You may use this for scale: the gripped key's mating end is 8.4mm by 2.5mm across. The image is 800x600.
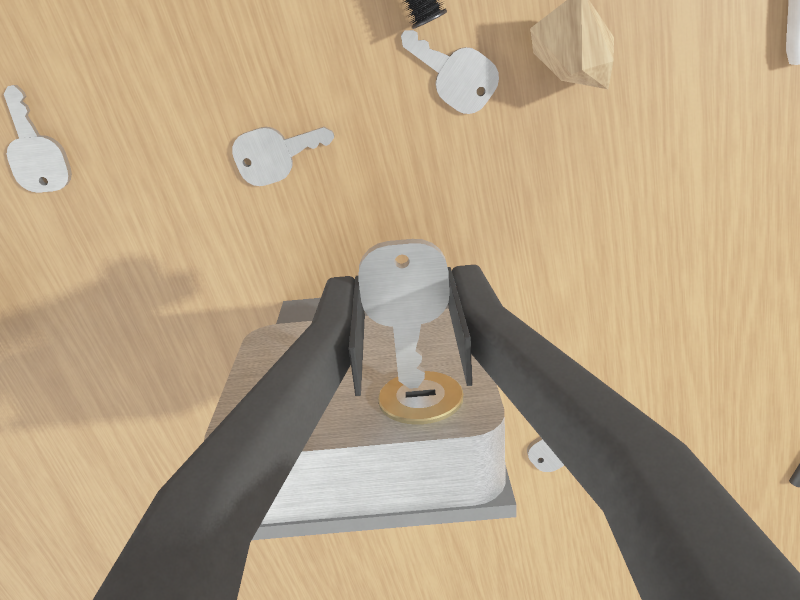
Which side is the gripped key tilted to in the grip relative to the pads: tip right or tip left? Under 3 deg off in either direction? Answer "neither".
neither
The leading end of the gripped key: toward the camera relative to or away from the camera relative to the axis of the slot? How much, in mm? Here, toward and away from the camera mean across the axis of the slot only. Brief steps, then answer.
Tip at (413, 385), slot at (420, 393)
Gap along the axis ≈ 1.3 mm
Pushed straight in, it lands at (413, 389)
Its miss has a component of 4.7 px away from the camera
Scale that way ≈ 1.91 px/mm
Offset = 4.7 / 1.91 = 2.5 mm
Answer: away, 2.5 mm
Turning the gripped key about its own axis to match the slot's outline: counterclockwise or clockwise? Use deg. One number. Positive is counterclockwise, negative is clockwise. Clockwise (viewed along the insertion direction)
0
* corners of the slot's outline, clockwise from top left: (405, 391), (435, 389), (436, 395), (405, 397)
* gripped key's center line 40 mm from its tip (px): (402, 263)
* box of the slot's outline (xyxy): [405, 389, 436, 397]
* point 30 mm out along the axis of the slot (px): (412, 303)
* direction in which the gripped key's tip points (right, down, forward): [0.09, 0.90, 0.44]
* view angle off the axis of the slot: 55 deg
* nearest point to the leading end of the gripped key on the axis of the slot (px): (420, 389)
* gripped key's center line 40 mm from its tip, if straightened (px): (402, 263)
